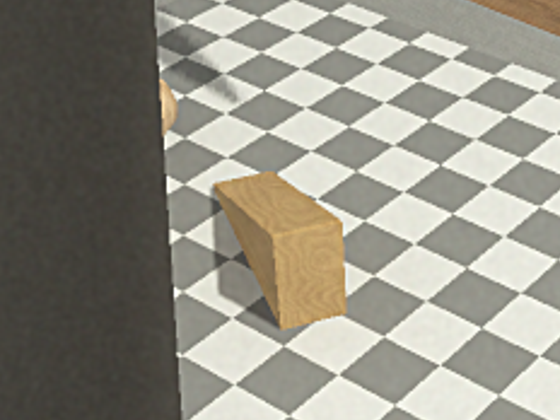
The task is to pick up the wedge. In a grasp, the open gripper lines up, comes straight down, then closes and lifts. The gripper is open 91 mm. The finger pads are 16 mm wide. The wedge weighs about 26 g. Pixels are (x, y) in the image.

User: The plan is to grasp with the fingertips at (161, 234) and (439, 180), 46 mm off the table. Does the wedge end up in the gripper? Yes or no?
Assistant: No
